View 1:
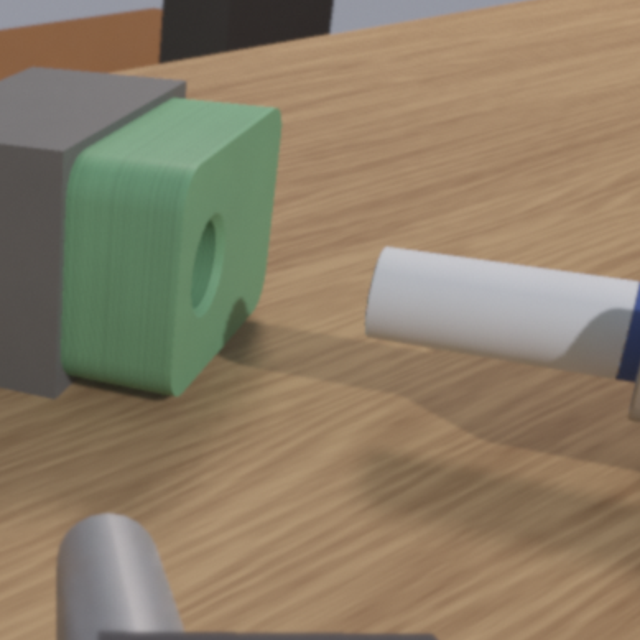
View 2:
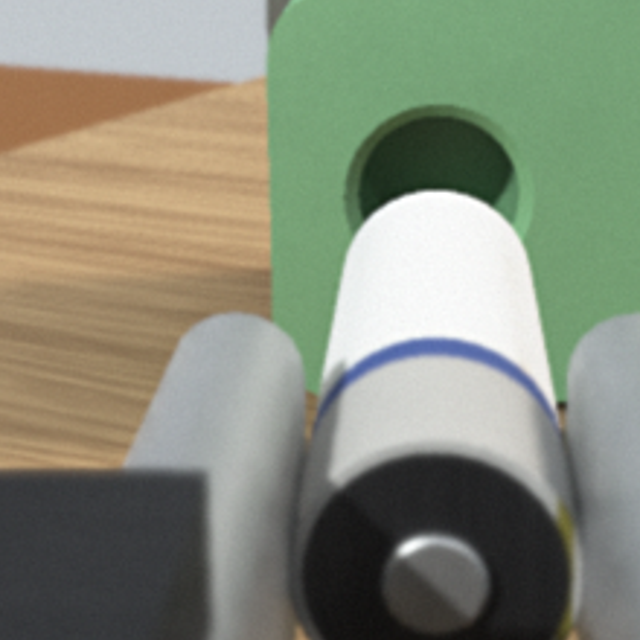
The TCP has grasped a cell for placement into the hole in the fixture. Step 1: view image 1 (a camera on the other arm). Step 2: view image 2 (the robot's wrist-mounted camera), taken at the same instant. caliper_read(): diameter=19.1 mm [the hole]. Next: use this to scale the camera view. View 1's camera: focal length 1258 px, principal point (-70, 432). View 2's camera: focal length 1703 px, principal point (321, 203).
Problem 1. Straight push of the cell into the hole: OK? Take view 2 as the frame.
Yes. It's lined up and straight, so guide it straight in.
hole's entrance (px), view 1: (208, 265)
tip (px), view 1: (375, 292)
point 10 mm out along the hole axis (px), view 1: (255, 272)
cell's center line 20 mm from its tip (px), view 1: (481, 308)
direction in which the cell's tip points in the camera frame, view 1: [-0.87, -0.21, 0.44]
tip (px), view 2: (436, 281)
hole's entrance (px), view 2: (438, 197)
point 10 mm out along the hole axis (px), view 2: (438, 218)
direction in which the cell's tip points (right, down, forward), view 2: [0.07, -0.24, 0.97]
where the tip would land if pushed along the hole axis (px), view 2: (436, 198)
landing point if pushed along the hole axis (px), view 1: (208, 266)
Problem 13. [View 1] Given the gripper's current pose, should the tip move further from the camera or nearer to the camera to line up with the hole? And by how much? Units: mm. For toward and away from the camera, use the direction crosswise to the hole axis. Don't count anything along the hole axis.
0 mm
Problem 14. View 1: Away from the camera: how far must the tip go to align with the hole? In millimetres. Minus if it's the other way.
0
